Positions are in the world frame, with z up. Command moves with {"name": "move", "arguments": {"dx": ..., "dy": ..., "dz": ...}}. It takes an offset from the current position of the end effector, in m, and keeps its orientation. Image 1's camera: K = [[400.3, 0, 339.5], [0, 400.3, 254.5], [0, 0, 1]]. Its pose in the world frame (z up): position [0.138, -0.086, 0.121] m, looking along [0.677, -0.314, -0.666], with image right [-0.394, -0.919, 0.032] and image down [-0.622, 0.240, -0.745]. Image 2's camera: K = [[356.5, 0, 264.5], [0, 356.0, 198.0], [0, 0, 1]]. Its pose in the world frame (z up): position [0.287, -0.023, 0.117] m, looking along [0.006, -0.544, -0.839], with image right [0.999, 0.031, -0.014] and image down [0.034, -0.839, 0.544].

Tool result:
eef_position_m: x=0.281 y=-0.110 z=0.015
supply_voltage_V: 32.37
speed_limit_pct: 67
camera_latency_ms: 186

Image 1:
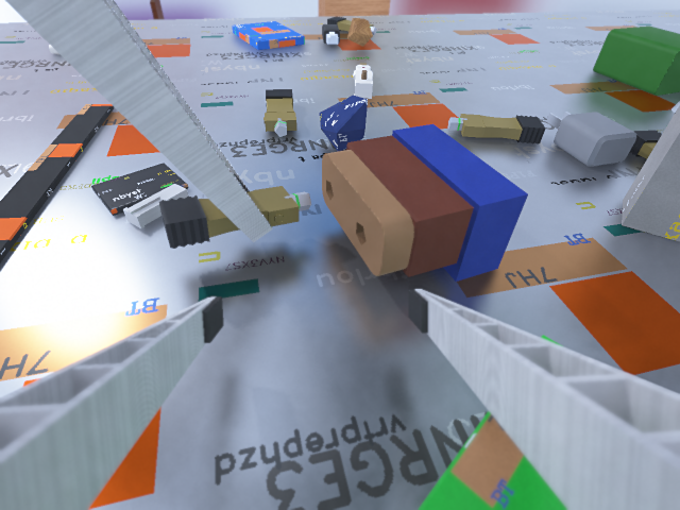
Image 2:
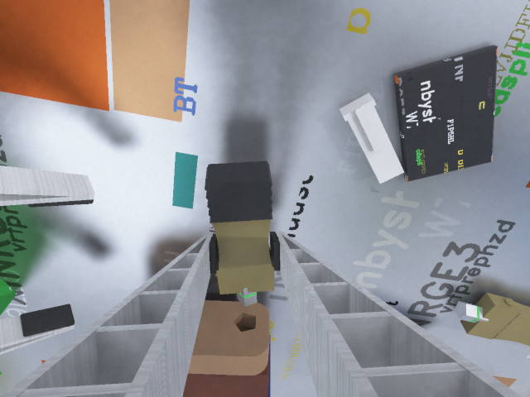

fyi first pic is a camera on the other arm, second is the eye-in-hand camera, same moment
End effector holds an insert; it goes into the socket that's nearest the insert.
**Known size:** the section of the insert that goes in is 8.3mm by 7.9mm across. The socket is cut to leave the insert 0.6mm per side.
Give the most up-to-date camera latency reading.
186 ms
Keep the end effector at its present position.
{"name": "move", "arguments": {"dx": 0.000, "dy": 0.000, "dz": 0.000}}
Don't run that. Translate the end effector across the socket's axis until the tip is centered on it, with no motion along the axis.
{"name": "move", "arguments": {"dx": -0.001, "dy": 0.000, "dz": 0.004}}
